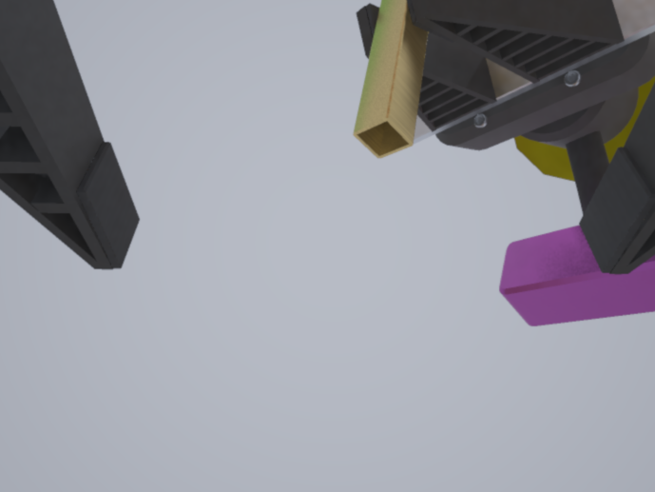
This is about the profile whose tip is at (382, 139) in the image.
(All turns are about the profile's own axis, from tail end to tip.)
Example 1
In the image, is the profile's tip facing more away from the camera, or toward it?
toward

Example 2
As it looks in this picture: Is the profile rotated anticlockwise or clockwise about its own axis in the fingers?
clockwise
